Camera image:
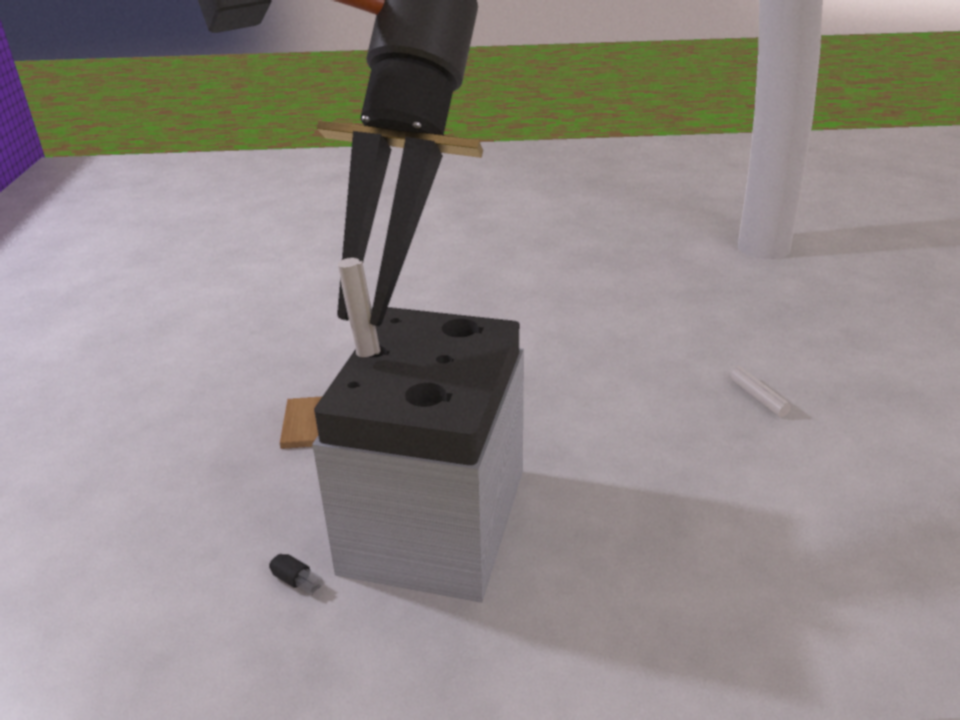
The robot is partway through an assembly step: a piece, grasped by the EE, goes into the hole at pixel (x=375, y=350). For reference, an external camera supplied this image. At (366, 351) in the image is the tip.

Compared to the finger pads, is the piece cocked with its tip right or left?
right
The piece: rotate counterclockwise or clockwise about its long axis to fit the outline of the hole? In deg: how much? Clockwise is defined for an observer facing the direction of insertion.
counterclockwise, 2°
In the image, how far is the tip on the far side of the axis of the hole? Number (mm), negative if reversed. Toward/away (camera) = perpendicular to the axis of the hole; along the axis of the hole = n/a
-14
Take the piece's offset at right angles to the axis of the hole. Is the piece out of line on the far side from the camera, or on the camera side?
On the camera side, 14 mm.
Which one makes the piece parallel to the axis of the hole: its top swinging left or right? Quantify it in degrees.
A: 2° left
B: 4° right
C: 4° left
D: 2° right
B
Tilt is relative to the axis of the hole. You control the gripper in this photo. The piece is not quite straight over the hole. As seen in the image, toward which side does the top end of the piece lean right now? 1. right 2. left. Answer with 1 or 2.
2
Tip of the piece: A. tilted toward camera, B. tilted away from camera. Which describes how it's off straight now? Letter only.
A
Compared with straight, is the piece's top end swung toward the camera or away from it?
The top end is swung away from the camera.
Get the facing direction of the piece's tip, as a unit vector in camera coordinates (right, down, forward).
[0.11, 0.86, 0.51]
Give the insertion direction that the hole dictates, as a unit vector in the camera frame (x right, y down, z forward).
[0.02, 0.83, 0.55]
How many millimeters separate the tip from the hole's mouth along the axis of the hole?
9 mm
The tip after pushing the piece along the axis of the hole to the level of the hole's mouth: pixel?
(367, 362)
